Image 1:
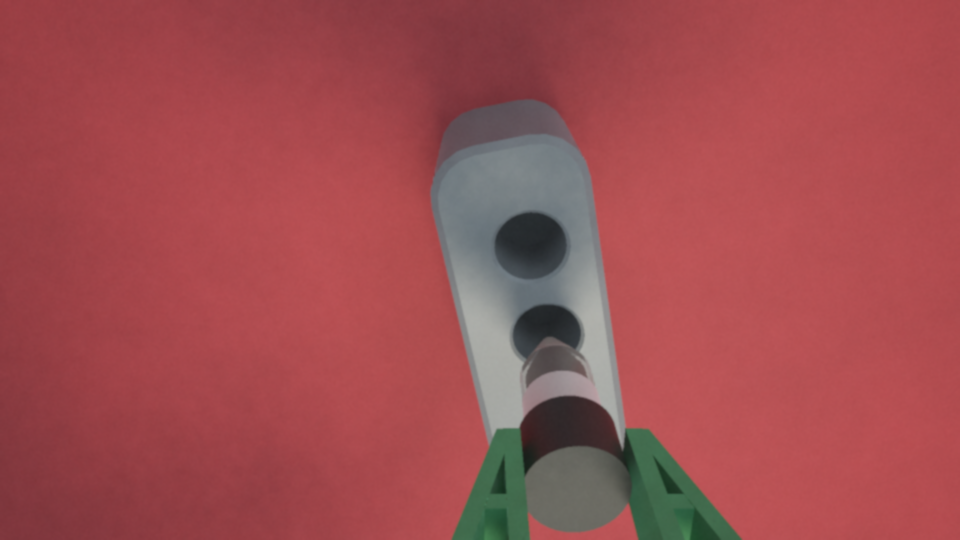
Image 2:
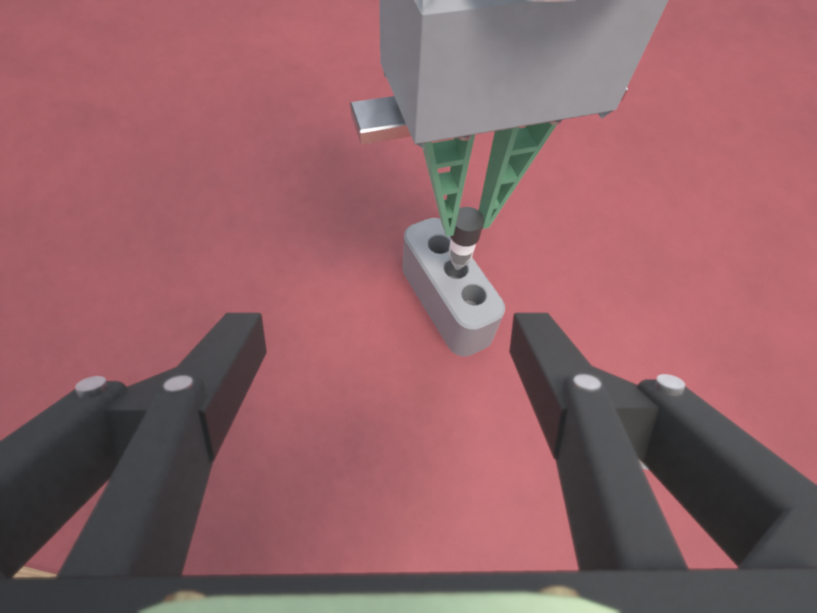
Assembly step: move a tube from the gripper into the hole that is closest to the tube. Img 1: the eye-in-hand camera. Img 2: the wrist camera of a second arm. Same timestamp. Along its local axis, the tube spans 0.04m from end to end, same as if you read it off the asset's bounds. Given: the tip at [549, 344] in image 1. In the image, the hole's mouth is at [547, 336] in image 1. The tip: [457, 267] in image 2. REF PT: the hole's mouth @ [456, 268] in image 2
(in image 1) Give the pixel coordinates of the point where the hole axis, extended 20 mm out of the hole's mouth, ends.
[557, 395]
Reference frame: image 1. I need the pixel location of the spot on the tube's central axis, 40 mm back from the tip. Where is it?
[576, 489]
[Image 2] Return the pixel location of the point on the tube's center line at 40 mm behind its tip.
[468, 219]
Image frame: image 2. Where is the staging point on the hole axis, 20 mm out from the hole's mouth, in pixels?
[460, 245]
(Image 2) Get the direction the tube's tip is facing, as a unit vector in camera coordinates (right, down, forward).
[-0.04, 0.51, 0.86]
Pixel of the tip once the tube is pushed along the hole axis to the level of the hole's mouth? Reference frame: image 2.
[457, 269]
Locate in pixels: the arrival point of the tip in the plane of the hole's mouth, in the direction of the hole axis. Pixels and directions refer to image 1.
[548, 340]
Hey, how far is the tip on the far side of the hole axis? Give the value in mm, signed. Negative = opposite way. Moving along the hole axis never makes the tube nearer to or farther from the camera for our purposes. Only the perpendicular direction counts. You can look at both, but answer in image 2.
-0.5
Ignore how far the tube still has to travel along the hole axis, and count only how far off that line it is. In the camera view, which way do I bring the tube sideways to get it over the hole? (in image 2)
To the left
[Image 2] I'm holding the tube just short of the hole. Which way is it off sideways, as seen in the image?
Right.
